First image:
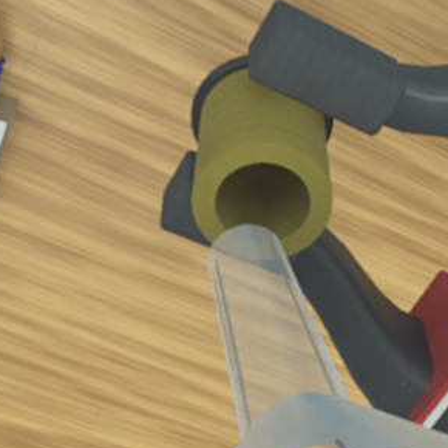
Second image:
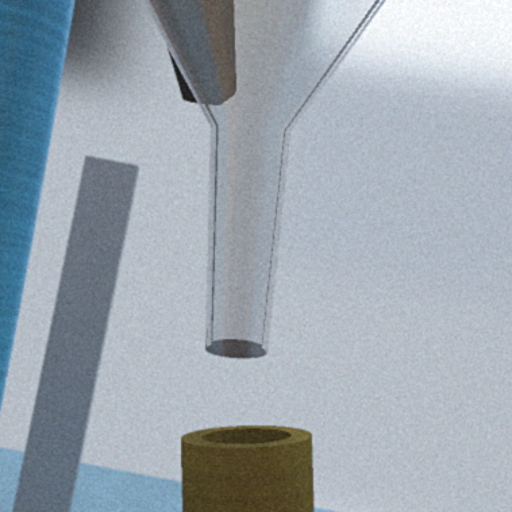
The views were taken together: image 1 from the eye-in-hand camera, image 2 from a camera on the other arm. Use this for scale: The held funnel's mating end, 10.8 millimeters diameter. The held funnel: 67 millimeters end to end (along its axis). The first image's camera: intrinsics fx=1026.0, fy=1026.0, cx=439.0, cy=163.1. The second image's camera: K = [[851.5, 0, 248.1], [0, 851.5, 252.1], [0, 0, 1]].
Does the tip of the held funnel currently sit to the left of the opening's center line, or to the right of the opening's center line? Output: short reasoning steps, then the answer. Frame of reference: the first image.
Leading end at [244, 255], opening at [263, 203]
Gap along the axis ≈ 11.3 mm
Pushed straight in, it lands at [246, 204]
Its miss has a component of 16.9 px left
Scale that way ≈ 8.01 px/mm
Offset = 16.9 / 8.01 = 2.1 mm
Final answer: Left
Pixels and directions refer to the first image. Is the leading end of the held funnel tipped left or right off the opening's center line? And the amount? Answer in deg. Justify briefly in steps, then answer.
Leading end at [244, 255]
30 mm back along its center line: [301, 435]
If it were straight, that would be at [240, 442]
The difference has a component of 60.9 px right
At about 10.9 px/mm, that's 60.9 / 10.9 = 5.6 mm
Its rear end leans asin(5.6 / 30) = 11° that way, so its leading end points left
Final answer: 11 degrees left
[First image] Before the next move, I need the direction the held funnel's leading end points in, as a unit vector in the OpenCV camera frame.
[-0.33, -0.49, 0.81]
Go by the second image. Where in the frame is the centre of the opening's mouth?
[246, 435]
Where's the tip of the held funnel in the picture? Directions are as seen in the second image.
[236, 350]
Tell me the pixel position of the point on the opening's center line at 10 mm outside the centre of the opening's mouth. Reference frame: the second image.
[244, 361]
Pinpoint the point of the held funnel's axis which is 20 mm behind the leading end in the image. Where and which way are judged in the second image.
[245, 205]
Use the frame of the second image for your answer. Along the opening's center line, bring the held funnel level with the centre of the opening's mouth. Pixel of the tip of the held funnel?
[238, 433]
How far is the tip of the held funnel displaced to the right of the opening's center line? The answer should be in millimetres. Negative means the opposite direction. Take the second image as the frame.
-1.1
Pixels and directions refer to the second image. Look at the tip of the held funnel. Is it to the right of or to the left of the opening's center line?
Left
